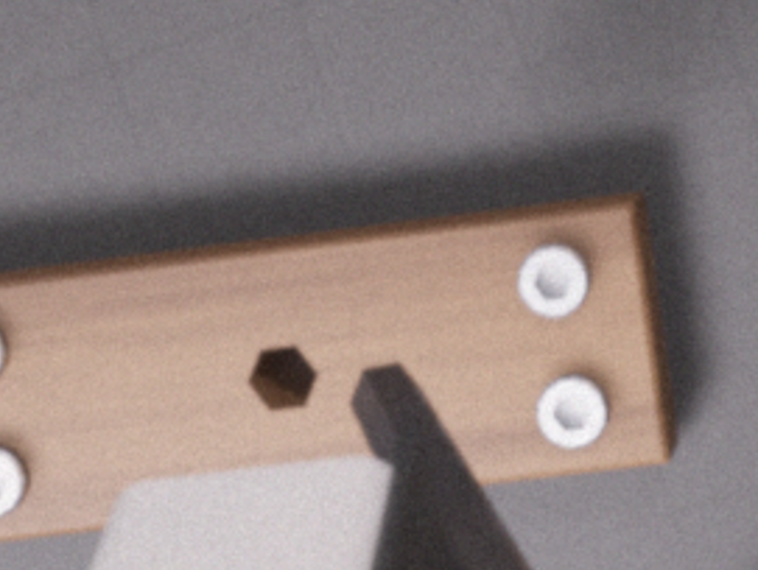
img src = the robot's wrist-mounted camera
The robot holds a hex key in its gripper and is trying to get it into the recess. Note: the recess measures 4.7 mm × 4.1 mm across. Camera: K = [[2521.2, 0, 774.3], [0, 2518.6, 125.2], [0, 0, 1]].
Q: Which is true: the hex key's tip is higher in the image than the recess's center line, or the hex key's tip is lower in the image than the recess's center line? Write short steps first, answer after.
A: Tip at (385, 395), recess at (282, 378)
Gap along the axis ≈ 15.2 mm
Pushed straight in, it lands at (436, 347)
Its miss has a component of 32.3 px toward the top of the picture
Scale that way ≈ 15.51 px/mm
Offset = 32.3 / 15.51 = 2.1 mm
=> Higher

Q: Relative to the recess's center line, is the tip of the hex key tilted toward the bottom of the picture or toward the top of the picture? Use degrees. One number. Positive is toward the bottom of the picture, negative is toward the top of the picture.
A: -1

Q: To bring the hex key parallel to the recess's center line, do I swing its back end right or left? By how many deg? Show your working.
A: Tip at (385, 395)
30 mm back along its center line: (457, 531)
If it were straight, that would be at (243, 526)
The difference has a component of 205.8 px right
At about 21.56 px/mm, that's 205.8 / 21.56 = 9.5 mm
Its back end leans asin(9.5 / 30) = 18° that way, so its tip points left
=> 18° left
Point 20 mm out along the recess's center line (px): (191, 447)
